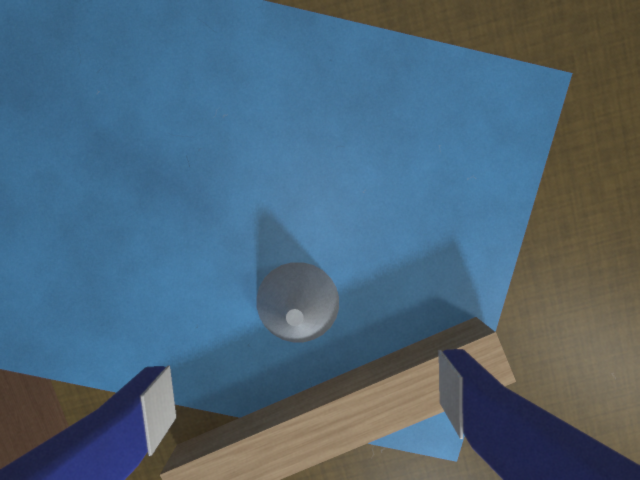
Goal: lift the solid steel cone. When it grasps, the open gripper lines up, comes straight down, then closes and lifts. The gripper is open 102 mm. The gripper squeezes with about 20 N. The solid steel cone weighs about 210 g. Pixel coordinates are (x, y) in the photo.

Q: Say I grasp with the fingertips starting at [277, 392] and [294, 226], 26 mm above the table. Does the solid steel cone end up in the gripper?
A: No
